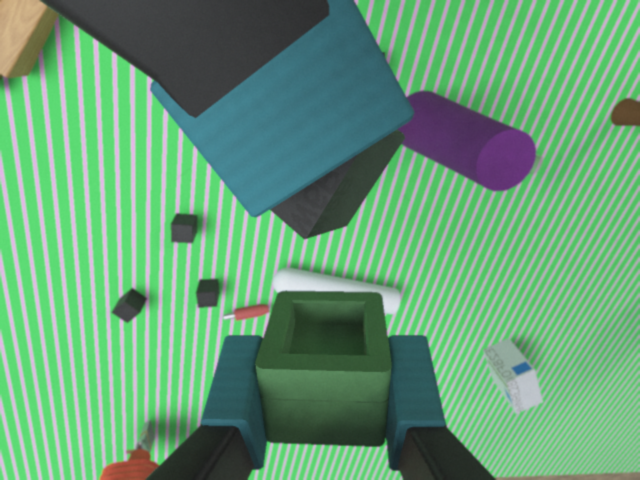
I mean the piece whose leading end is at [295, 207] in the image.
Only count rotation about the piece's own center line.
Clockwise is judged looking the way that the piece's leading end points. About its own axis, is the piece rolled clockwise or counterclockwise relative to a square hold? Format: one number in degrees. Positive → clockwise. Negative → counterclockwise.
+29
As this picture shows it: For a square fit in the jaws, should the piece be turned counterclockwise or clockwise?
counterclockwise
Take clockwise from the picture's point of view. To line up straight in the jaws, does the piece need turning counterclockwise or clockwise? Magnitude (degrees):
29° counterclockwise
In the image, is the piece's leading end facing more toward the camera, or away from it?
away
